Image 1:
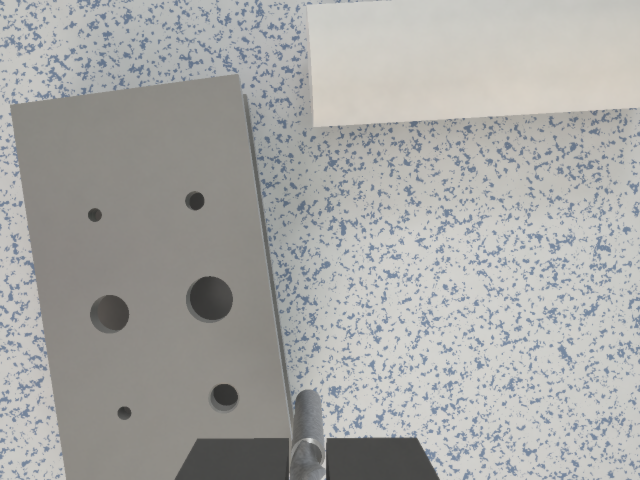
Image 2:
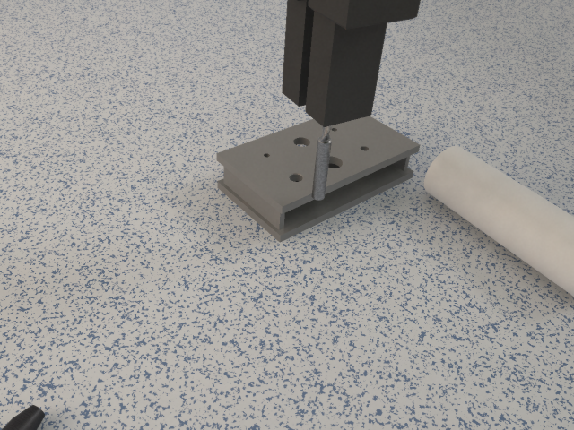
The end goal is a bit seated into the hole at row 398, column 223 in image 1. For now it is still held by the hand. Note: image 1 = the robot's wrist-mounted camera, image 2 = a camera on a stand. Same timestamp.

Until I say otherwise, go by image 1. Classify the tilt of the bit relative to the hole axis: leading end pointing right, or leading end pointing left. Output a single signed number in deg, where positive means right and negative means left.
0
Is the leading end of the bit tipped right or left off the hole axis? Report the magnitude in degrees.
0 degrees
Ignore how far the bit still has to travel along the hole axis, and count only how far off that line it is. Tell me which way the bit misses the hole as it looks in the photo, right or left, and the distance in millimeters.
Right, 20.4 millimeters
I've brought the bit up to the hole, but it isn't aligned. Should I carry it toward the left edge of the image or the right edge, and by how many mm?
The left edge, 20.4 mm
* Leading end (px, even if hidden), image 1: (308, 401)
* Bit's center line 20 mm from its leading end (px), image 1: (308, 431)
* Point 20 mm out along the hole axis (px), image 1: (208, 427)
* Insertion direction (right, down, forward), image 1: [-0.03, -0.01, 1.00]
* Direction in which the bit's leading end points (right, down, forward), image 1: [-0.02, 0.00, 1.00]
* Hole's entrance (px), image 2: (296, 177)
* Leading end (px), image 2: (318, 197)
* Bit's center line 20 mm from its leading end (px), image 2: (322, 162)
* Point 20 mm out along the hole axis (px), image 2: (298, 143)
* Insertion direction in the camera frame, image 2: [-0.06, 0.78, 0.62]
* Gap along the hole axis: 1.6 mm
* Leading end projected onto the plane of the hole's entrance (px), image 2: (317, 199)
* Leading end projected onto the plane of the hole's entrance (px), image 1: (308, 399)
